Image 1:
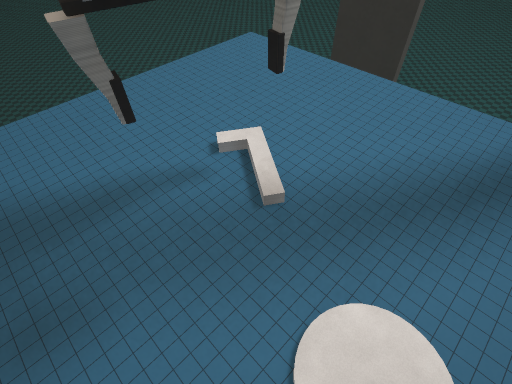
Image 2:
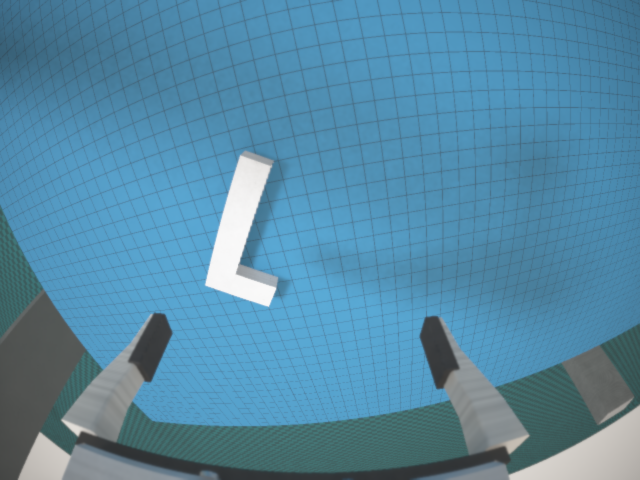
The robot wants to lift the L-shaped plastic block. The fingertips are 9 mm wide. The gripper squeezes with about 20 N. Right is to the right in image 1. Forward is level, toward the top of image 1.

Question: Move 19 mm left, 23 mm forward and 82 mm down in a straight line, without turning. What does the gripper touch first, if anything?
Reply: The L-shaped plastic block
